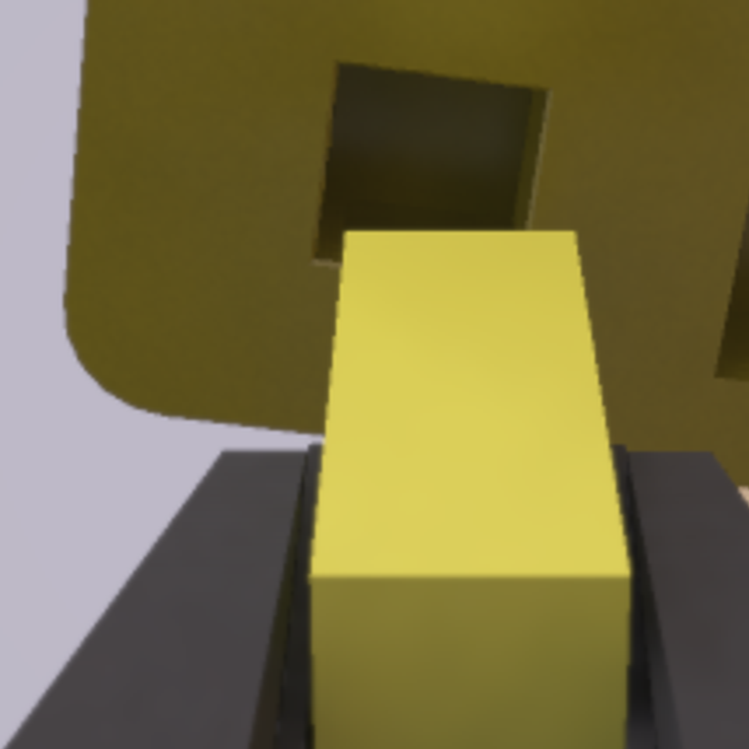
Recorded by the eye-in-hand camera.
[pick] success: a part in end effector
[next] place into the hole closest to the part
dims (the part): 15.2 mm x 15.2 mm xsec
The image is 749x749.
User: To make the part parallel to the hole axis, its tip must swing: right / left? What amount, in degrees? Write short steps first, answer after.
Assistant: Tip at [459, 336]
30 mm back along its center line: [465, 537]
If it were straight, that would be at [460, 547]
The difference has a component of 4.0 px right
At about 17.83 px/mm, that's 4.0 / 17.83 = 0.2 mm
Its back end leans asin(0.2 / 30) = 0° that way
Answer: 0 degrees
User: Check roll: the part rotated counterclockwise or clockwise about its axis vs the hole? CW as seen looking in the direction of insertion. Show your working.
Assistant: Across its tip, its midline runs from [347, 336] to [572, 336]
Matched to the hole, that would run from [348, 322] to [570, 350]
So it's rolled about 8° counterclockwise
Answer: counterclockwise
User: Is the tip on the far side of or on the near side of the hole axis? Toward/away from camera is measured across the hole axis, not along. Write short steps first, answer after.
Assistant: Tip at [459, 336], hole at [429, 177]
Gap along the axis ≈ 20.7 mm
Pushed straight in, it lands at [459, 228]
Its miss has a component of 50.1 px to the far side
Scale that way ≈ 12.51 px/mm
Offset = 50.1 / 12.51 = 4.0 mm
Answer: far side
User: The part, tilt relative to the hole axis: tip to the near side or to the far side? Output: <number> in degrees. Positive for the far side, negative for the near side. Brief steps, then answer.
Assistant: If it were straight, the part would be seen about 23° from end-on
It's seen about 22° from end-on
Its back end leans 23 - 22 = 1° to the near side, so its tip points to the far side
Answer: 1
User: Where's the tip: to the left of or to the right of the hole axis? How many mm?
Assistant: 2.3 mm right
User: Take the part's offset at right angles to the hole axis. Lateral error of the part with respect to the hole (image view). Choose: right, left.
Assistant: Right
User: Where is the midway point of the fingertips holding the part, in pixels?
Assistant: [466, 510]
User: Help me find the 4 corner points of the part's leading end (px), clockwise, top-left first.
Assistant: [345, 230], [574, 230], [569, 438], [349, 439]
